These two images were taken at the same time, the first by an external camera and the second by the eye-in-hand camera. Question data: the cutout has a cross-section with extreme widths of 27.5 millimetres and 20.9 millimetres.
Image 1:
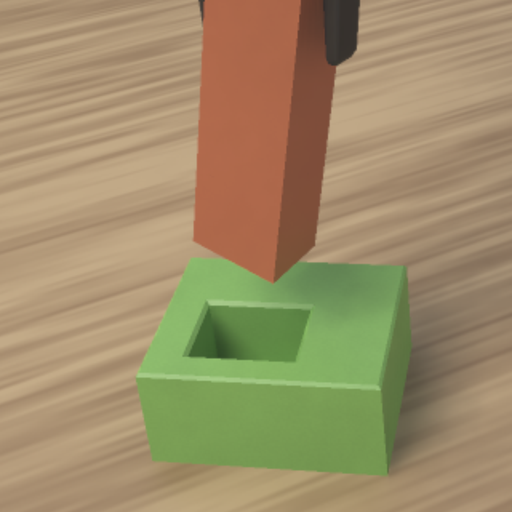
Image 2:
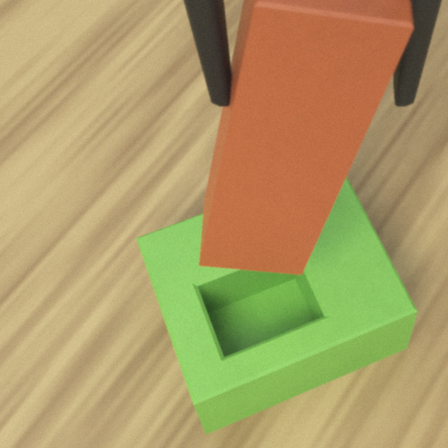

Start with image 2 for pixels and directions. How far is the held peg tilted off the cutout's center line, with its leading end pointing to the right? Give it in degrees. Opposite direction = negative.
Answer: -12
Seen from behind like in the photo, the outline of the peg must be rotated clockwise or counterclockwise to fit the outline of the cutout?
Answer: counterclockwise
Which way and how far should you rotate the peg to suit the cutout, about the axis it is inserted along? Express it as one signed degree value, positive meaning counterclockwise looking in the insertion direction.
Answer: +23°
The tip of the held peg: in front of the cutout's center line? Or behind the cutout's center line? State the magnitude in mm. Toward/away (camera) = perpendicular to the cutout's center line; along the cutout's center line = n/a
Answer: 7 mm behind
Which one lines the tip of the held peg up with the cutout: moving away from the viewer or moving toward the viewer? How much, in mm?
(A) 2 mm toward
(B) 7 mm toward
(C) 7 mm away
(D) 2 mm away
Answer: B
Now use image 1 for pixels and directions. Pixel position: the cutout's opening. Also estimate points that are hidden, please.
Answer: (250, 329)
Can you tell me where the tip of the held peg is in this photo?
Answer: (254, 245)
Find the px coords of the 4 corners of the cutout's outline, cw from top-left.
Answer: (208, 302), (310, 306), (294, 359), (186, 354)
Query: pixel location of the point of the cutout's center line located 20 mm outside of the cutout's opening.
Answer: (241, 266)
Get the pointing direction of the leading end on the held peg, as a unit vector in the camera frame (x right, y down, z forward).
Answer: [-0.12, 0.82, 0.56]
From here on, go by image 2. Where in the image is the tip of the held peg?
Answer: (252, 237)
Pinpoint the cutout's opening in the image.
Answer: (260, 299)
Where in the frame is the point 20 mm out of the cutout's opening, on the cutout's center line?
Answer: (255, 267)
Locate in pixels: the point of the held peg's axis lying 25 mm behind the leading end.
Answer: (268, 185)
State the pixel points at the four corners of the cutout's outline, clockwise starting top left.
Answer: (196, 284), (293, 247), (324, 314), (223, 355)
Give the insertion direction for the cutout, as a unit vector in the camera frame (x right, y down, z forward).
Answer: [0.00, 0.56, 0.83]
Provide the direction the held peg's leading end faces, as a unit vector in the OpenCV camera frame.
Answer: [-0.20, 0.56, 0.80]
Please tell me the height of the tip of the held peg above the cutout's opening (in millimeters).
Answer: 22
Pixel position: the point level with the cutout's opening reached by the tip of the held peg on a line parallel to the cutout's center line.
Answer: (256, 274)
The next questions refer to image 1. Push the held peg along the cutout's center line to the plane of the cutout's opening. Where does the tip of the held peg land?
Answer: (263, 313)
